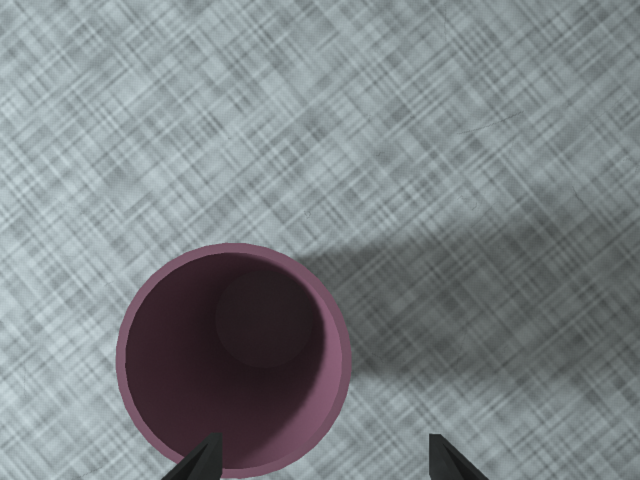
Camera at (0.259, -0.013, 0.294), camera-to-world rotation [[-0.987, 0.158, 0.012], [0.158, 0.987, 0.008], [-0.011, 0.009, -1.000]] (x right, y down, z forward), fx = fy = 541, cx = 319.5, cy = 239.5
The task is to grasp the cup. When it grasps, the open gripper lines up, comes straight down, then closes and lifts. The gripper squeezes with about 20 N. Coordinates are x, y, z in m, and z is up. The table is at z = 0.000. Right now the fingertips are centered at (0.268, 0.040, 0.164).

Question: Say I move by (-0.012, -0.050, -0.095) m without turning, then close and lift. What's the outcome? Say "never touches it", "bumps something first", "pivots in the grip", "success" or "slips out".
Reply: bumps something first

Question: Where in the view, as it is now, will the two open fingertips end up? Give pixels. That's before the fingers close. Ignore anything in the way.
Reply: (274, 239) and (394, 239)

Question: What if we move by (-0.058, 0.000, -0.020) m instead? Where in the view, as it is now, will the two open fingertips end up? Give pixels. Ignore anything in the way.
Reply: (440, 391) and (621, 392)

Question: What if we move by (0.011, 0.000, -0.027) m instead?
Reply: (202, 421) and (374, 422)
